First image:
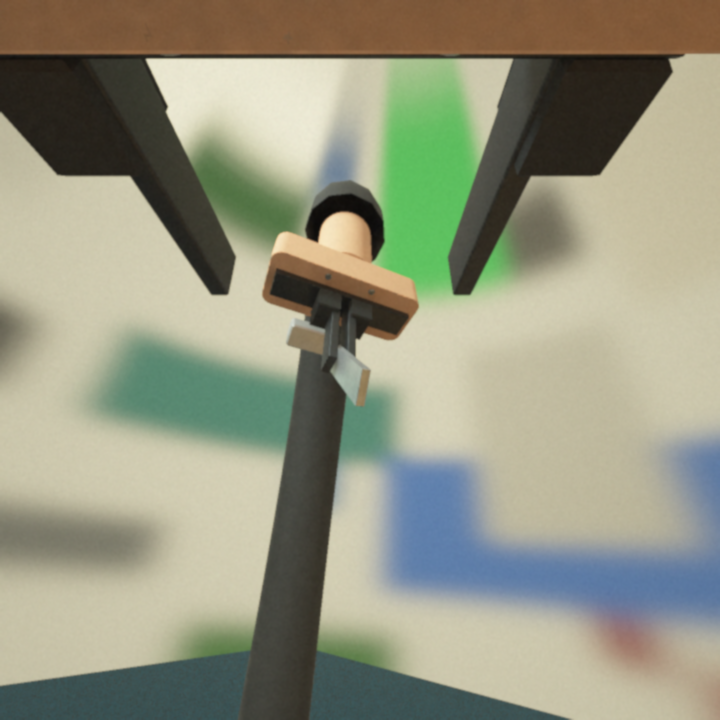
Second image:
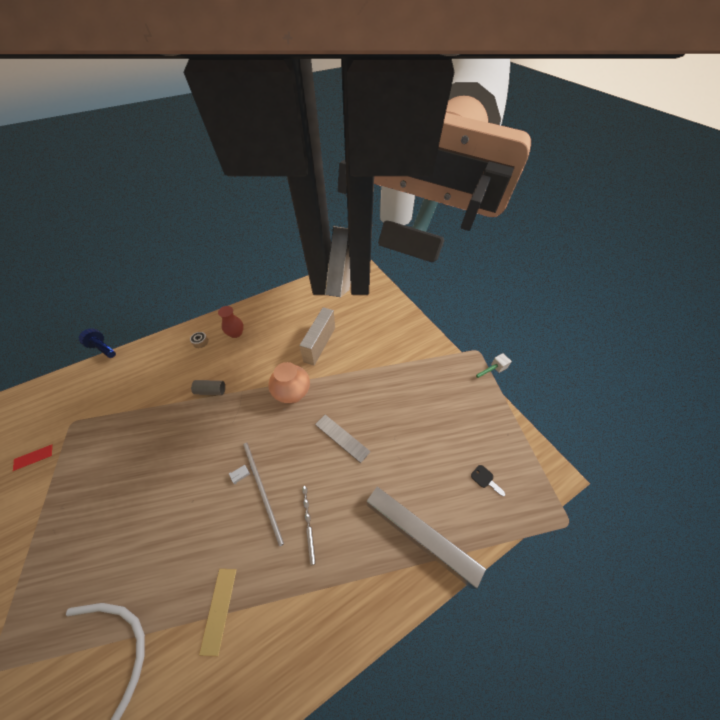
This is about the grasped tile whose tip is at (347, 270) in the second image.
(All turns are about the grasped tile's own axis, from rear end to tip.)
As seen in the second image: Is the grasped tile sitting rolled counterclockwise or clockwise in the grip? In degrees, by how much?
Clockwise, 8°
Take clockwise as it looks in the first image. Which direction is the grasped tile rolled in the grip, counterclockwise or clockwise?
Counterclockwise
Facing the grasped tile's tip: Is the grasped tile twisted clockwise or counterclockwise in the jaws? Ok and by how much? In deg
Counterclockwise, 8°
